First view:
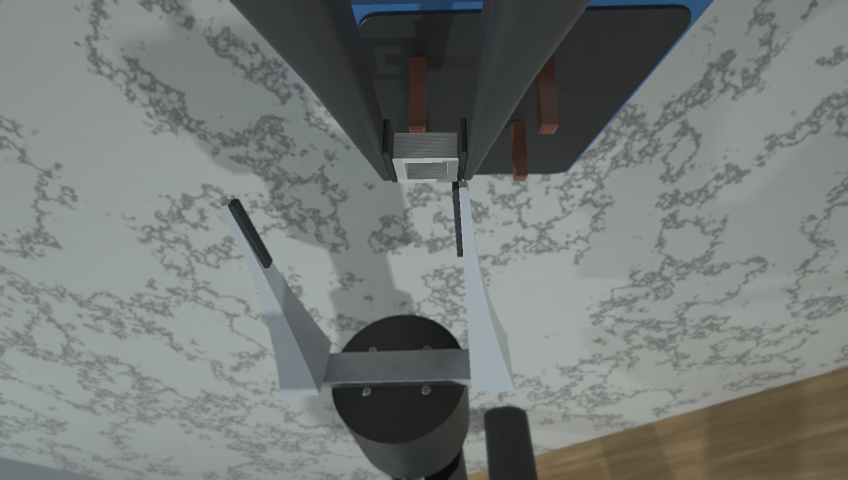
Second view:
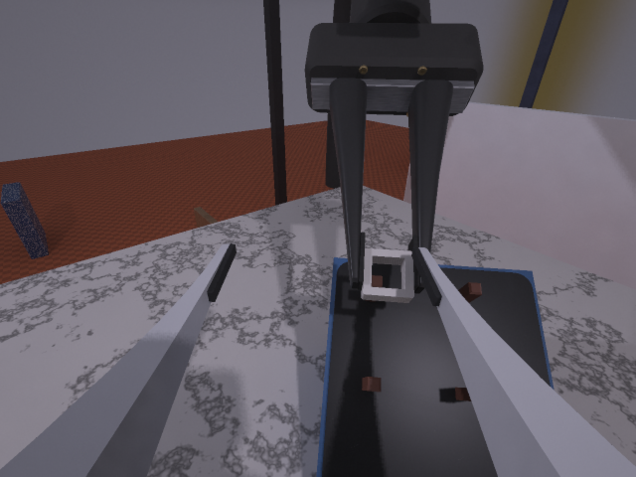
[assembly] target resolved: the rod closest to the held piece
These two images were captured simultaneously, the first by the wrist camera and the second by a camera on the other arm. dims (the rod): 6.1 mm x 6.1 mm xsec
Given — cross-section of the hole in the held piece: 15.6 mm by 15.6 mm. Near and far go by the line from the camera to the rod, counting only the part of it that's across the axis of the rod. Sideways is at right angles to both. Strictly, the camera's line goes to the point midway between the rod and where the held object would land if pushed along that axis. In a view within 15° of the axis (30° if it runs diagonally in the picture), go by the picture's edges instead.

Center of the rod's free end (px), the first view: (417, 132)
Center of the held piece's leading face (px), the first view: (426, 147)
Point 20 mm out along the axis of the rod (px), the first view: (416, 181)
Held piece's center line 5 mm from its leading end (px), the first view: (426, 159)
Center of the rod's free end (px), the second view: (376, 280)
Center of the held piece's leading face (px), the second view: (385, 278)
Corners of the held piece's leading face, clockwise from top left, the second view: (362, 255), (408, 258), (409, 303), (361, 299)
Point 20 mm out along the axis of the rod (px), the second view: (382, 267)
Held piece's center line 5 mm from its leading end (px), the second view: (386, 275)
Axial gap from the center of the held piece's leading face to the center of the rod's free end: 5.9 mm
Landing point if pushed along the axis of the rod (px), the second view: (383, 282)
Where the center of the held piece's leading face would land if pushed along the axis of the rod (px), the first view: (426, 133)
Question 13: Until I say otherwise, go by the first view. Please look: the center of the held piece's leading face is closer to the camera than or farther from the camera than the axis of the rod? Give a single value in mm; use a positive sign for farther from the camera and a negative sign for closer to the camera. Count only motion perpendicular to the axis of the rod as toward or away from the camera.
0.5
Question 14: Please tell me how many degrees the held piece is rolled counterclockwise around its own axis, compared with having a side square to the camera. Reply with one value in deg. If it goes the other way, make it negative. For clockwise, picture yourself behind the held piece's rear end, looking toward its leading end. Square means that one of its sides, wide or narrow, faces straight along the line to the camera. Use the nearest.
2
